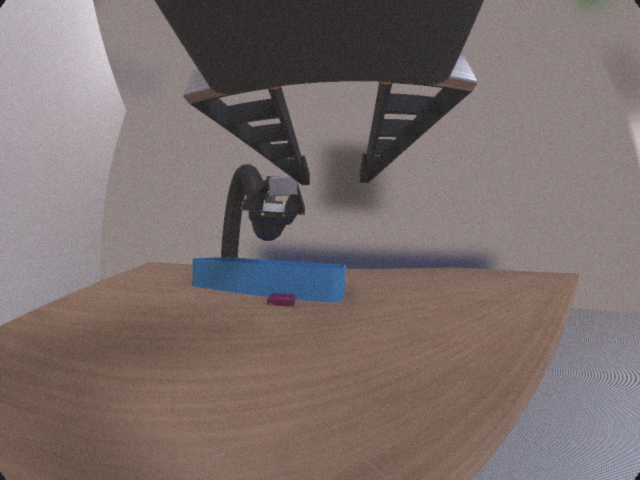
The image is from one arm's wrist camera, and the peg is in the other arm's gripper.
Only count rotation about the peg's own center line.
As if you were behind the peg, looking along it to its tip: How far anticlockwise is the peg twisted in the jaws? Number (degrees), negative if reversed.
-8
